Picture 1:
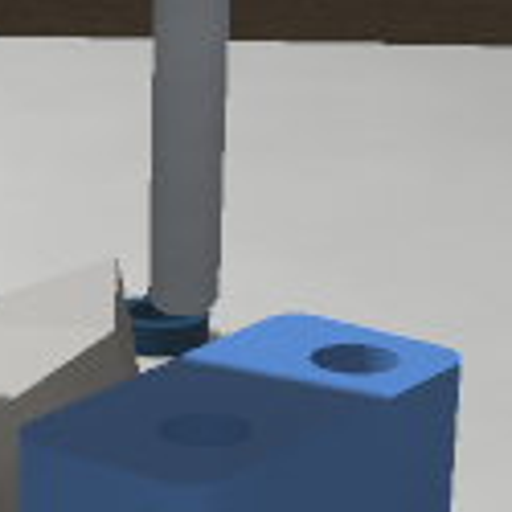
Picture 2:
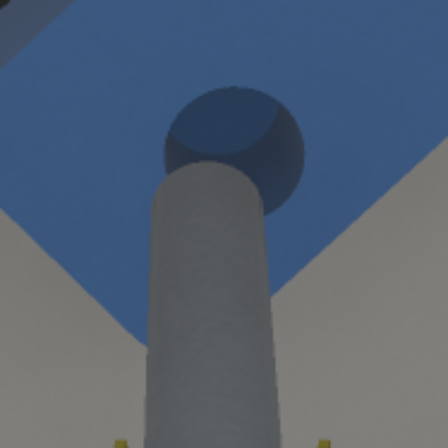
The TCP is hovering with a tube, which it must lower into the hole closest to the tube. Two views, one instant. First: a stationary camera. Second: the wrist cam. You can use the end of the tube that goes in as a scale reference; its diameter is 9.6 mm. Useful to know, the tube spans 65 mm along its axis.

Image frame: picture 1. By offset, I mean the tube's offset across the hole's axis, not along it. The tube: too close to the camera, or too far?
Too close
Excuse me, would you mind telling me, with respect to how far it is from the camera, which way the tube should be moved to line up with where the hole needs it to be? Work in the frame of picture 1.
Farther from the camera
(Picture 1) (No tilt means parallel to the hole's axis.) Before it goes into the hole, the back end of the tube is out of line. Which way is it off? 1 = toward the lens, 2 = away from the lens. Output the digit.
1
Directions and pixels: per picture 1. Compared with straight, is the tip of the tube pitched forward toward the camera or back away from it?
The tip is pitched back away from the camera.
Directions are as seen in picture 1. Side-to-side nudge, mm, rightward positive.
3.5 mm
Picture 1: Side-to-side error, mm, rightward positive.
-3.5 mm
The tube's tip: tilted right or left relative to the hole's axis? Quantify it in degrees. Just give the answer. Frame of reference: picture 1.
0°
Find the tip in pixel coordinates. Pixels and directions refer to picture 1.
(183,299)
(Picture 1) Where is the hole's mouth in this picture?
(205,429)
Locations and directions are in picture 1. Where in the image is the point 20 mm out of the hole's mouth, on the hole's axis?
(209,291)
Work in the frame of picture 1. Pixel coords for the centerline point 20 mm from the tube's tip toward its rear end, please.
(187,167)
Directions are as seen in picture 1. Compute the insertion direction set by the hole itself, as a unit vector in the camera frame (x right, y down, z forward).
[0.01, 0.91, 0.43]
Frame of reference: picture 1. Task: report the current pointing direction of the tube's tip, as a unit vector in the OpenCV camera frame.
[0.02, 0.80, 0.60]
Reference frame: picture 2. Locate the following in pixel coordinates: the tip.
(207,206)
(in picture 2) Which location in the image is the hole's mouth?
(234,155)
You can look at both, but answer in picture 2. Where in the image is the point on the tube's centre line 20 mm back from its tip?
(209,319)
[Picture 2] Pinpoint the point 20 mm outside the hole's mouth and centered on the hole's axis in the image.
(249,209)
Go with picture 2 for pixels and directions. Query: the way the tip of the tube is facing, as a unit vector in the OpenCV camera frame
[-0.12, -0.45, 0.89]
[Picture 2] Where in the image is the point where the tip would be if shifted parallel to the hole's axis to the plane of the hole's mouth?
(197,156)
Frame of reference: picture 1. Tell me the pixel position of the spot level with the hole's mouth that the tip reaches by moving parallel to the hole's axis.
(180,430)
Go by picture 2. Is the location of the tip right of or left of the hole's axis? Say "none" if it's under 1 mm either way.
Left
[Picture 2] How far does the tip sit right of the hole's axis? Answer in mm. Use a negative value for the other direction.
-3.6
